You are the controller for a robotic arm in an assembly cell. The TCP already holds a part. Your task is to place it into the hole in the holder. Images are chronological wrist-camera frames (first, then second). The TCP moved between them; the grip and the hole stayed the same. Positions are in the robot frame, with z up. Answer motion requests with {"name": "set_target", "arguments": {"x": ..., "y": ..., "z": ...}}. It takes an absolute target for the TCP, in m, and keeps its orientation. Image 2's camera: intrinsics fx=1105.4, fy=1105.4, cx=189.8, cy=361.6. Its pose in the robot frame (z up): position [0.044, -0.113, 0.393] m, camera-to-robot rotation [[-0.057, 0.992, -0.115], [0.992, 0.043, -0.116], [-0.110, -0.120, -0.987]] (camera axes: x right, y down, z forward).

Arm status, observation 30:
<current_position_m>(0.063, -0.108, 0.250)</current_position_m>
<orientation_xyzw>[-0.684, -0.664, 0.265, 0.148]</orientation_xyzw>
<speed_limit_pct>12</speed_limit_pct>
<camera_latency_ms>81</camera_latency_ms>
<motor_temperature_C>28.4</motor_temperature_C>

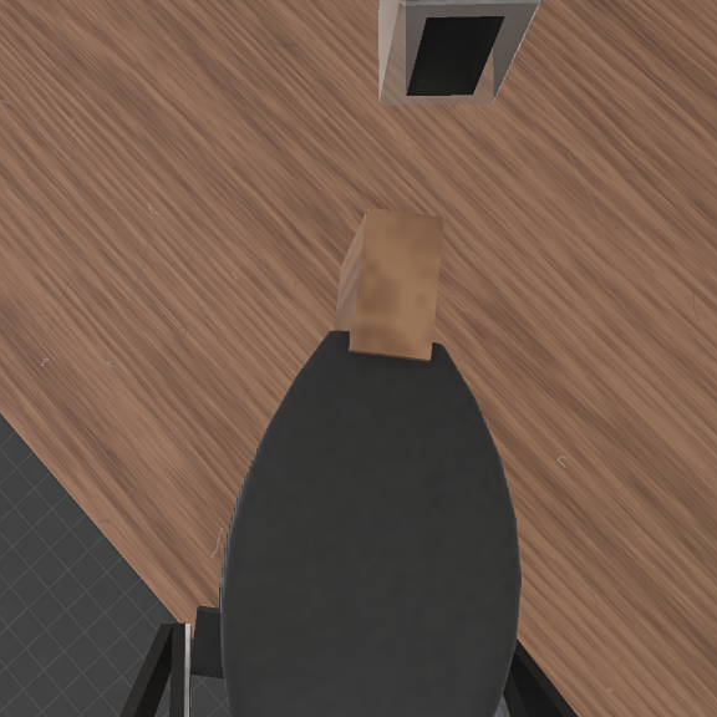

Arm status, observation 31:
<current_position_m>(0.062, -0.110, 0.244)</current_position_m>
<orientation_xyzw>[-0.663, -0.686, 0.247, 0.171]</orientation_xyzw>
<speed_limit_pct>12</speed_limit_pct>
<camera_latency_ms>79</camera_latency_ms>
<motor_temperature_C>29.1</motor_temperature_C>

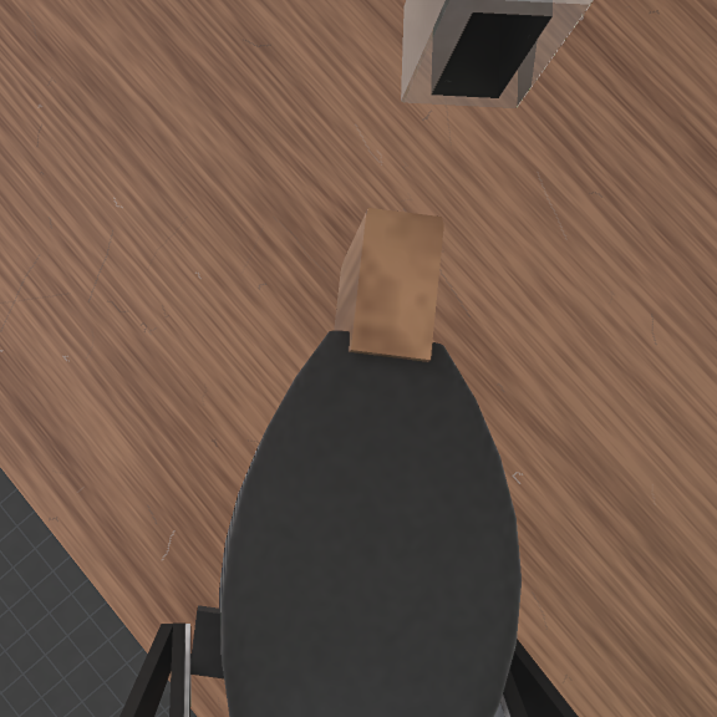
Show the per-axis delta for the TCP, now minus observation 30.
(-0.001, -0.002, -0.006)
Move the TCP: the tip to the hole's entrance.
{"name": "set_target", "arguments": {"x": 0.034, "y": -0.097, "z": 0.240}}
